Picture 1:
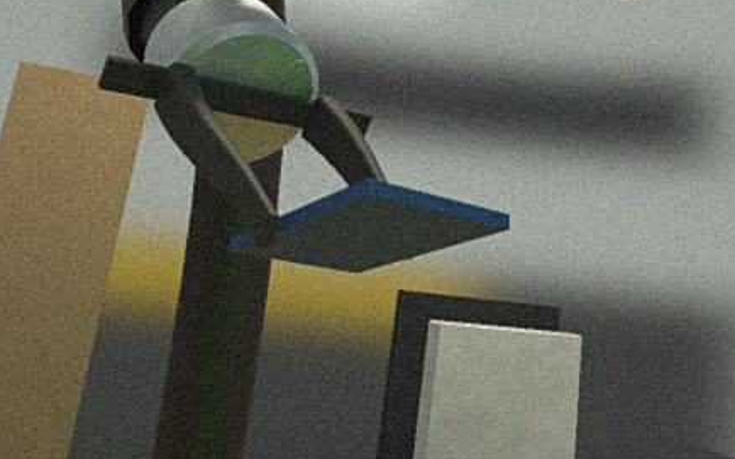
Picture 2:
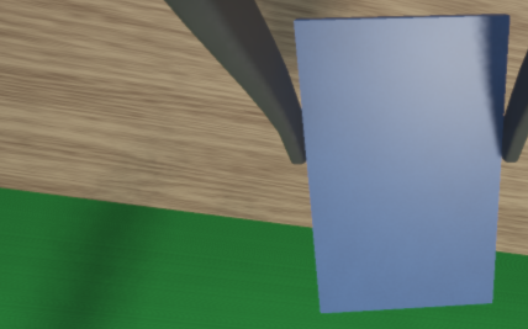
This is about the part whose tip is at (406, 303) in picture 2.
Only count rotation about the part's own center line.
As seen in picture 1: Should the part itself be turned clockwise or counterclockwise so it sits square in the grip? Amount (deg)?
counterclockwise, 5°
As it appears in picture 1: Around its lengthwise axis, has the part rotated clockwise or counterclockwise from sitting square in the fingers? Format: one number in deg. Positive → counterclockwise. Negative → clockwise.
-5
